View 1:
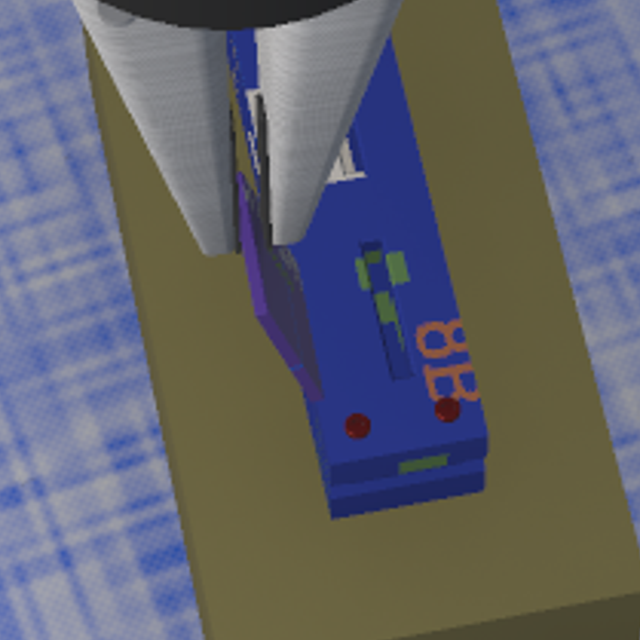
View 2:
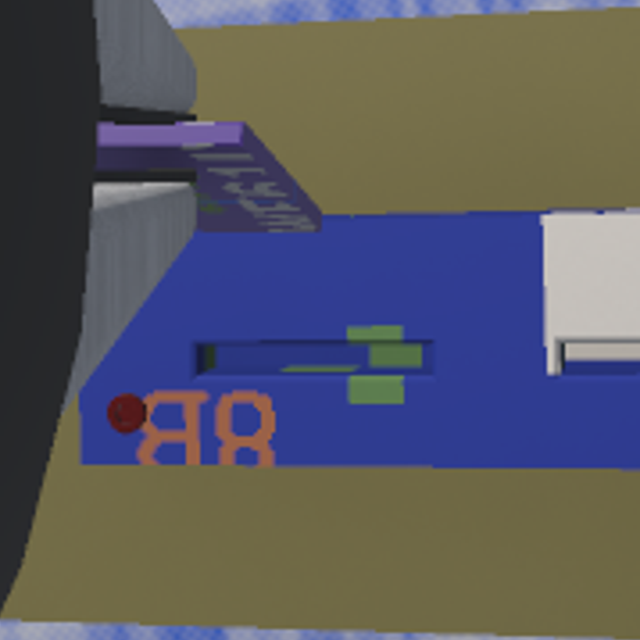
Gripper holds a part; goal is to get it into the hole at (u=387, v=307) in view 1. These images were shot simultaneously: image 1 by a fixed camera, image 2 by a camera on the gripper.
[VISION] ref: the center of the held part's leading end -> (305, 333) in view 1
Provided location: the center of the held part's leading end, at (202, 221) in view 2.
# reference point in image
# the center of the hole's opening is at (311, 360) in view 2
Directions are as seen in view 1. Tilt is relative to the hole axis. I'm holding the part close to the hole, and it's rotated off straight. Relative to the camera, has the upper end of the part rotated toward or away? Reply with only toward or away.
toward
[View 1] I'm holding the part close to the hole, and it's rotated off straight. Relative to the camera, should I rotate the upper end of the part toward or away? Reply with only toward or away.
away
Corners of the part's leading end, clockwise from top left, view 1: (285, 268), (298, 264), (324, 399), (311, 403)
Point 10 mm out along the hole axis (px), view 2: (290, 371)
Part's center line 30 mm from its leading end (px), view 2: (106, 140)
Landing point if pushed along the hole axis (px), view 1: (306, 367)
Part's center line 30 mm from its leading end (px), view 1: (252, 248)
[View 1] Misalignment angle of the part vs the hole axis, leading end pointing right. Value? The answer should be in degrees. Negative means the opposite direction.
+14.4
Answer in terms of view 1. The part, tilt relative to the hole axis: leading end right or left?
Right
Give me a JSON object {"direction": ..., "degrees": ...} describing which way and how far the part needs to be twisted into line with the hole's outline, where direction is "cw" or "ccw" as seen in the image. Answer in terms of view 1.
{"direction": "ccw", "degrees": 1.5}
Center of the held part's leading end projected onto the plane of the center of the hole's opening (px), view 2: (232, 217)
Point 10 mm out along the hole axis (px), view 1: (388, 277)
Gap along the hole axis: 11.7 mm
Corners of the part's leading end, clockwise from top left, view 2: (87, 210), (322, 211), (321, 232), (85, 230)
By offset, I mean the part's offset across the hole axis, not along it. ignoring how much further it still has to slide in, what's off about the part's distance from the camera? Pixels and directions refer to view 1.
it's too close
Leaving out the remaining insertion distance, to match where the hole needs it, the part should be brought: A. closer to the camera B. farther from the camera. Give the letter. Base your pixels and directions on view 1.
B
